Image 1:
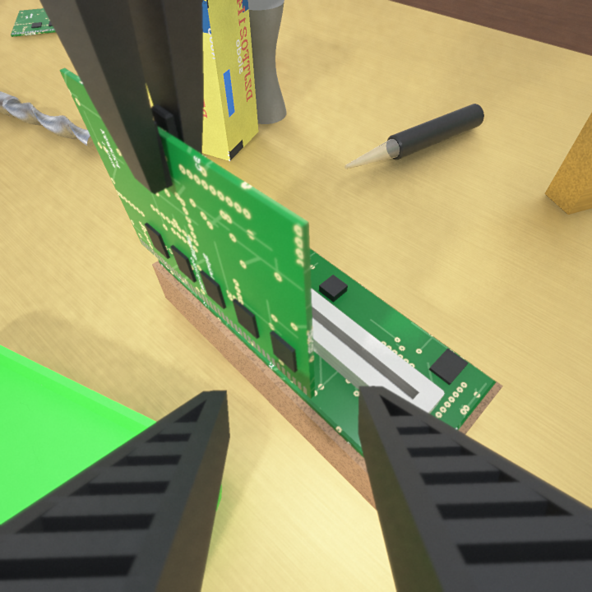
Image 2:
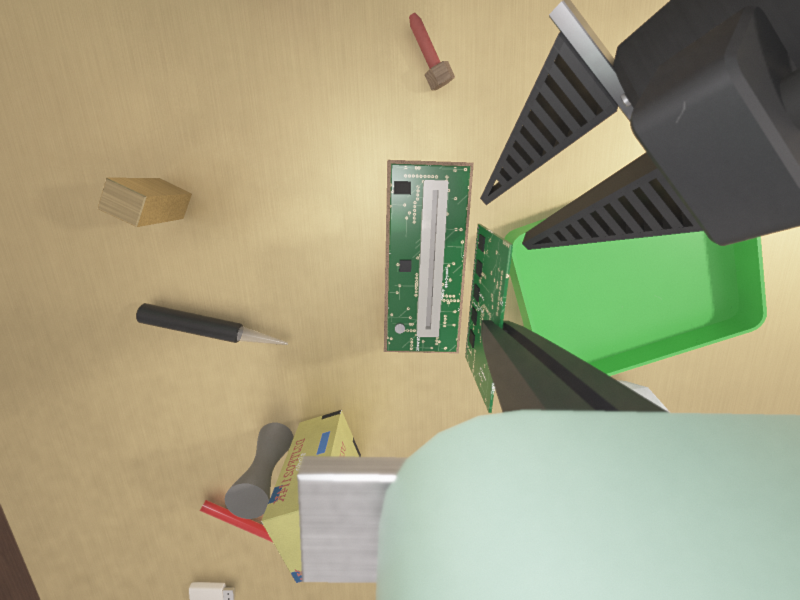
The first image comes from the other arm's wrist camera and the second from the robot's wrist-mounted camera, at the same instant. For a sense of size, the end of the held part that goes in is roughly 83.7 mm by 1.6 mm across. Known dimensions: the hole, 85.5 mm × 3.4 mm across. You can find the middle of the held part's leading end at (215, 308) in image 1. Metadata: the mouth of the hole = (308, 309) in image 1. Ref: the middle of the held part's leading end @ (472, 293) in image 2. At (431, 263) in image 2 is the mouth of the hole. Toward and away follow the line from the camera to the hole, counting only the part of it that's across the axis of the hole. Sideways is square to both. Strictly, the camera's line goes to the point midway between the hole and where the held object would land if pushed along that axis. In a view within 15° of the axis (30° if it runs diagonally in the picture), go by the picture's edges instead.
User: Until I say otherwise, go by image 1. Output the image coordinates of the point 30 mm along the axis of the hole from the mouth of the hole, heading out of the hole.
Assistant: (310, 244)
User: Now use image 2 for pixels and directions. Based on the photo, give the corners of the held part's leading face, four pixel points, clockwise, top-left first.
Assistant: (477, 227), (480, 227), (467, 353), (465, 353)
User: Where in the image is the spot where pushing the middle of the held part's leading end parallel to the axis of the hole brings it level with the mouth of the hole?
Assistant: (469, 290)
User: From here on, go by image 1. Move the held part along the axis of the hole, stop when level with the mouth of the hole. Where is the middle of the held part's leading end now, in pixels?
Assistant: (218, 322)
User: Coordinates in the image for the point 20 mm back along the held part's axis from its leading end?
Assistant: (199, 263)
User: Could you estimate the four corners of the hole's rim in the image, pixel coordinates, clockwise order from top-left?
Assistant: (224, 246), (231, 241), (418, 391), (411, 399)
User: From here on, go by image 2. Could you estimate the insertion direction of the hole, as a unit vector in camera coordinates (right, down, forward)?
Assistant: [-0.02, -0.29, 0.96]
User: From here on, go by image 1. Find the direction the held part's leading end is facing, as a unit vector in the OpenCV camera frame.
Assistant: [0.05, 0.63, 0.78]
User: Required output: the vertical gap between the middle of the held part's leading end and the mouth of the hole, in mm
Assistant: 7.8
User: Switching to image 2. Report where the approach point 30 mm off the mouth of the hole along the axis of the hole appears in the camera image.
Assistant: (437, 274)
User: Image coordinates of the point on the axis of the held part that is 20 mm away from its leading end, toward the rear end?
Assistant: (479, 305)
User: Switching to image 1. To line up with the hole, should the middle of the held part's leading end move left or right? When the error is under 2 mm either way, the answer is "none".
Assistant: Right
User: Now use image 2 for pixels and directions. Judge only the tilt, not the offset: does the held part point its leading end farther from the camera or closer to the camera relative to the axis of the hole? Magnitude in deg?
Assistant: 2.9° closer
